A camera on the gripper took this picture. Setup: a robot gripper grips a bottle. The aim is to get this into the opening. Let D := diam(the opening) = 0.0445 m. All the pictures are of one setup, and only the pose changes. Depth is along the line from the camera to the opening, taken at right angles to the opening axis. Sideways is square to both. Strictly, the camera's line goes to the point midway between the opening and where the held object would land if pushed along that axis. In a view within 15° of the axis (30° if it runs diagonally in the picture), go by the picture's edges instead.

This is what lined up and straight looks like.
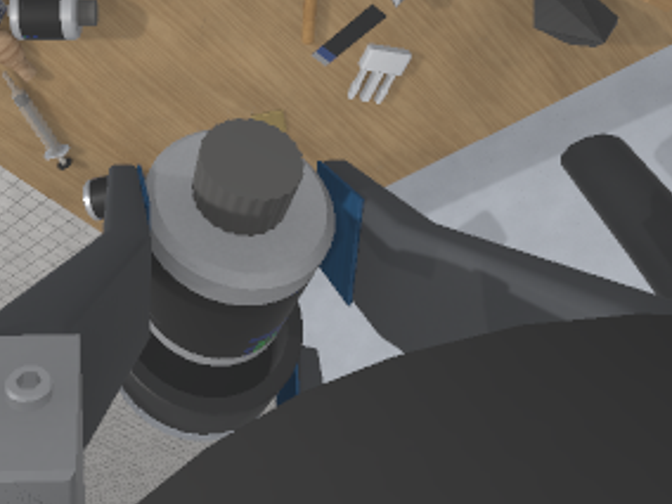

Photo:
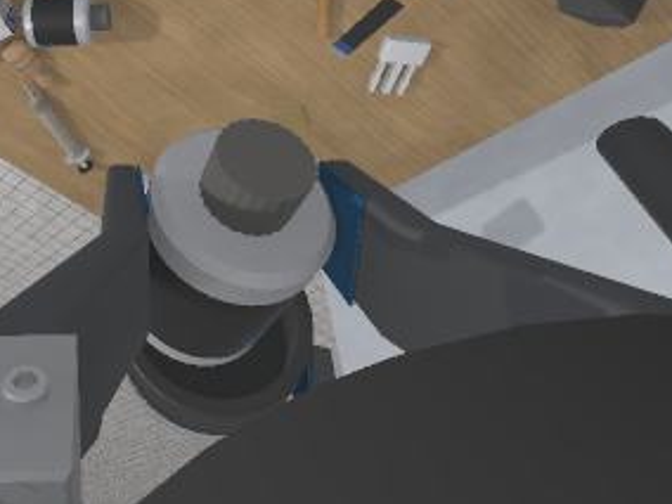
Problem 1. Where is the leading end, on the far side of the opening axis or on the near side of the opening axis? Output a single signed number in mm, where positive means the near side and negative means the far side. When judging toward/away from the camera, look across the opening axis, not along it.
2.1
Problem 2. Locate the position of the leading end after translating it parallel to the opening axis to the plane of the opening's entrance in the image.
[189, 311]
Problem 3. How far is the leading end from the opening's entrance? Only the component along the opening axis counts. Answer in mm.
12.5 mm

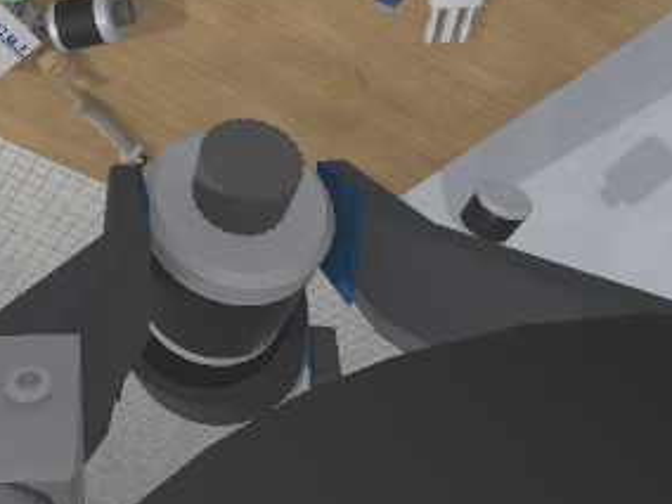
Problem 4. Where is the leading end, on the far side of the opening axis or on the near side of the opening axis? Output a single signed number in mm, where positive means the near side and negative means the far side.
1.4
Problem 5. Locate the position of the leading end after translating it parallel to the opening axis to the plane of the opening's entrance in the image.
[210, 300]
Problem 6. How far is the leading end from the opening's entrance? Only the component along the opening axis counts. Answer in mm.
5.4 mm

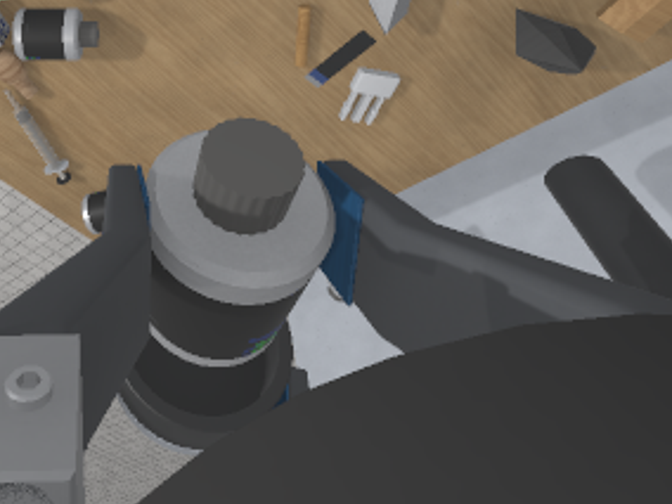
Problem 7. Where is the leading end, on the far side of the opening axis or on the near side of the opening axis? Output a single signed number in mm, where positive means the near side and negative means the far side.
1.4
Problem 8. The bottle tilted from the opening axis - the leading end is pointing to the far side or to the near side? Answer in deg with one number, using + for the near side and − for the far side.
0
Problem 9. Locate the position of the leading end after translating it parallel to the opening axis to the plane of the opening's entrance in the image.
[193, 332]
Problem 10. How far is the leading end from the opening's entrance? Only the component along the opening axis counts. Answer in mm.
26.0 mm

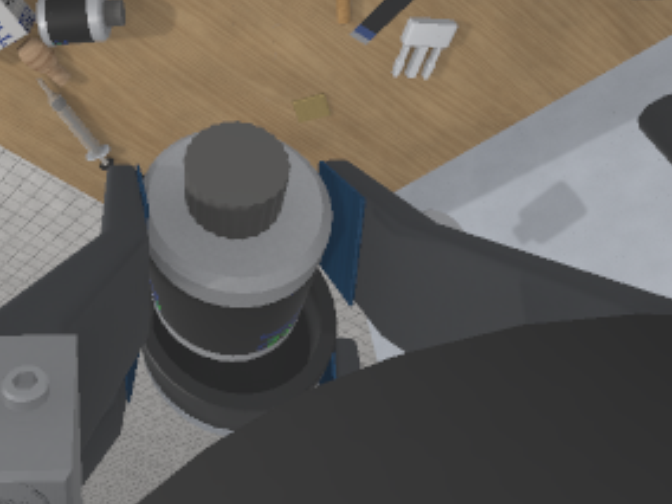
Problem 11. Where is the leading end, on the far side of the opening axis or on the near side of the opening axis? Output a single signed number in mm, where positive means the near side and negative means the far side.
-0.1
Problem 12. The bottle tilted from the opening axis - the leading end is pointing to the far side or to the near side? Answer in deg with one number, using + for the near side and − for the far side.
-2
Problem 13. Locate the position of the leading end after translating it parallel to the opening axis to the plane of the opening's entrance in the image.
[222, 300]
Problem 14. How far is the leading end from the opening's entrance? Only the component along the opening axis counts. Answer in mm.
8.4 mm
